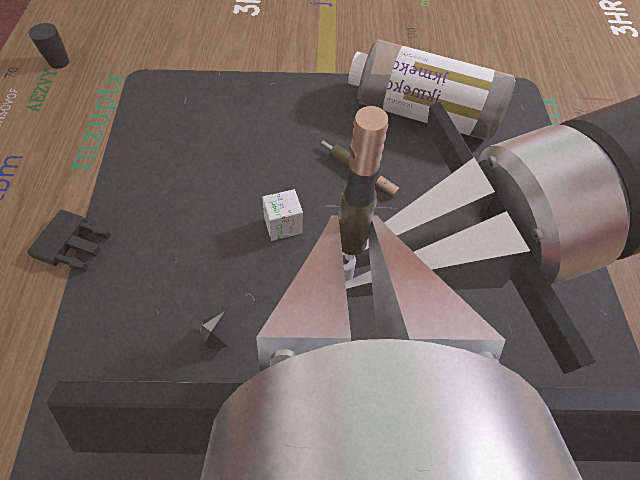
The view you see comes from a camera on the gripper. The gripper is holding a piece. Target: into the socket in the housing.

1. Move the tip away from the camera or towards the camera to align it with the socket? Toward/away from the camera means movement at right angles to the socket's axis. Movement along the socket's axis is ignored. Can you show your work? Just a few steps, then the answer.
Tip at (349, 256), socket at (343, 259)
Gap along the axis ≈ 5.6 mm
Pushed straight in, it lands at (348, 262)
Its miss has a component of 2.3 px towards the camera
Scale that way ≈ 2.33 px/mm
Offset = 2.3 / 2.33 = 1.0 mm
So: Away

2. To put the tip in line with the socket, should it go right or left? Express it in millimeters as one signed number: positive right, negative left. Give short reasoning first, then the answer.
Tip at (349, 256), socket at (343, 259)
Gap along the axis ≈ 5.6 mm
Pushed straight in, it lands at (348, 262)
Its miss has a component of 5.2 px right
Scale that way ≈ 2.6 px/mm
Offset = 5.2 / 2.6 = 2.0 mm
So: -2.0

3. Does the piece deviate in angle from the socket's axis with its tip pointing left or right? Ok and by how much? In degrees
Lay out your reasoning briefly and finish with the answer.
Tip at (349, 256)
50 mm back along its center line: (362, 176)
If it were straight, that would be at (360, 175)
The difference has a component of 1.8 px right
At about 3.66 px/mm, that's 1.8 / 3.66 = 0.5 mm
Its tail end leans asin(0.5 / 50) = 1° that way, so its tip points left
So: Left, 1°

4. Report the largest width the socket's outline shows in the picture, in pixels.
11 px

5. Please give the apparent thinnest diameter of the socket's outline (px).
10 px
